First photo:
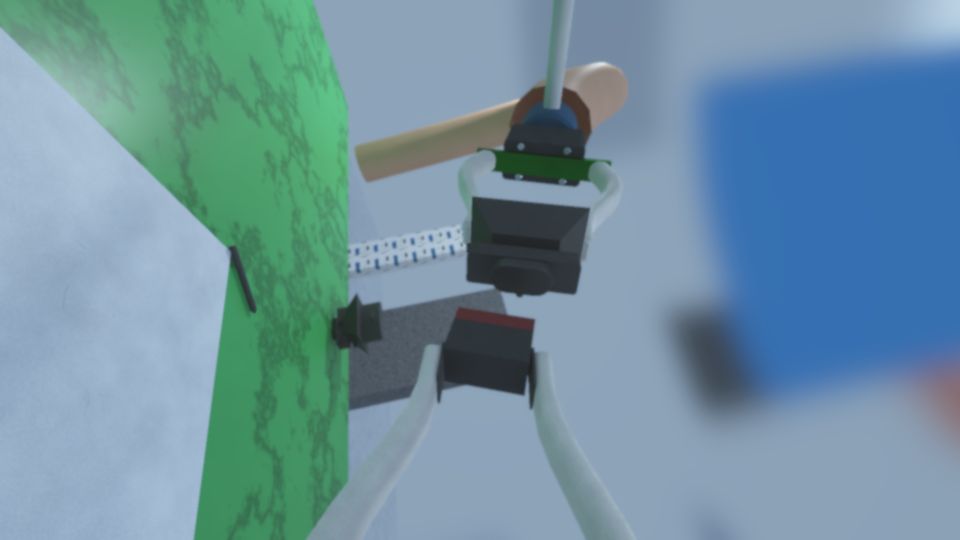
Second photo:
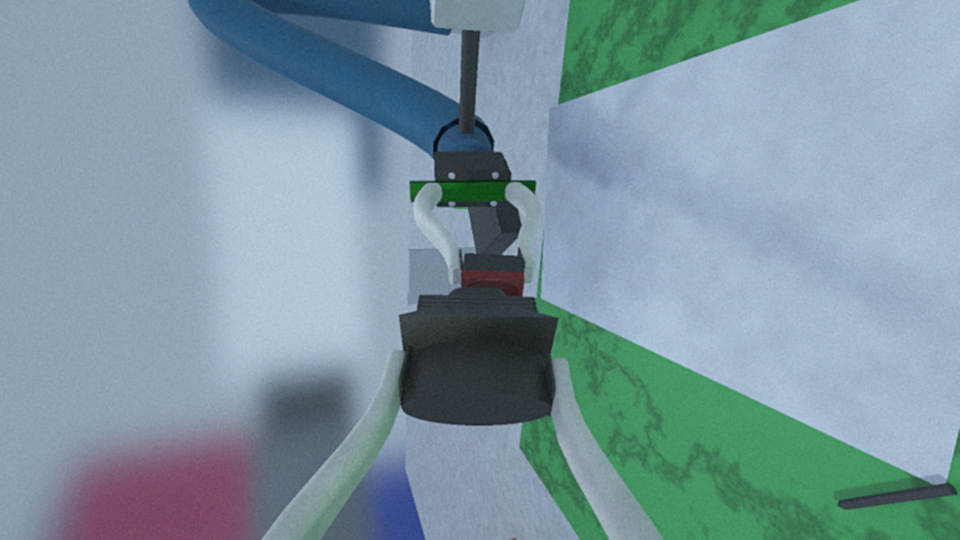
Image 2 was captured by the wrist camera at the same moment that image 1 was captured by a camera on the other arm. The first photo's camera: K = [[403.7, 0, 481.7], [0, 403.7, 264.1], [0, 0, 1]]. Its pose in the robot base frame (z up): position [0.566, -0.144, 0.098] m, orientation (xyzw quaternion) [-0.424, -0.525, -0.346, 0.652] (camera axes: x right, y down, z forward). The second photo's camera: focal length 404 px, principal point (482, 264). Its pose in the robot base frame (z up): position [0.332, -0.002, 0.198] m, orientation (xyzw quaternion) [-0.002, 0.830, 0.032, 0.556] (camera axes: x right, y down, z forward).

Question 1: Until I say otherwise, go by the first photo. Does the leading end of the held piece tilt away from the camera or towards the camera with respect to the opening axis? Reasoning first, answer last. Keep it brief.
Leading end at (521, 281)
50 mm back along its center line: (527, 232)
If it were straight, that would be at (531, 227)
The difference has a component of 6.0 px away from the camera
At about 1.59 px/mm, that's 6.0 / 1.59 = 3.8 mm
Its rear end leans asin(3.8 / 50) = 4° that way, so its leading end points towards the camera
Answer: Towards

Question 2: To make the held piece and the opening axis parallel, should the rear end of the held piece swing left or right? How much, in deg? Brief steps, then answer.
Leading end at (521, 281)
50 mm back along its center line: (527, 232)
If it were straight, that would be at (531, 227)
The difference has a component of 3.5 px left
At about 1.83 px/mm, that's 3.5 / 1.83 = 1.9 mm
Its rear end leans asin(1.9 / 50) = 2° that way, so its leading end points right
Answer: Right, 2 deg

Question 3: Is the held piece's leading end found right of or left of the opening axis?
Right

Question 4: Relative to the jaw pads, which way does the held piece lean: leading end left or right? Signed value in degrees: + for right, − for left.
3

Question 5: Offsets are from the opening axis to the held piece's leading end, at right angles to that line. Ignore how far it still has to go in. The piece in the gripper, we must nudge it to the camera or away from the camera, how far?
Away from the camera, 13.1 mm.
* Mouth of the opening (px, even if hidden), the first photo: (495, 329)
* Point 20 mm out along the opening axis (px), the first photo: (502, 299)
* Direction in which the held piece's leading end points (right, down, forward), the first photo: [-0.15, 0.50, -0.85]
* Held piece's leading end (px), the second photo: (476, 299)
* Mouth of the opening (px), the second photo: (492, 294)
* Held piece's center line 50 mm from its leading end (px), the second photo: (477, 392)
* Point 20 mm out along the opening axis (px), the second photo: (491, 320)
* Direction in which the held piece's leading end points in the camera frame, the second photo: [-0.01, -0.62, 0.78]
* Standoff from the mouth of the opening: 19.8 mm
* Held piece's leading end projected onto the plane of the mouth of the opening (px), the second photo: (478, 274)
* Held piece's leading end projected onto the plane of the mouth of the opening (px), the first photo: (515, 310)
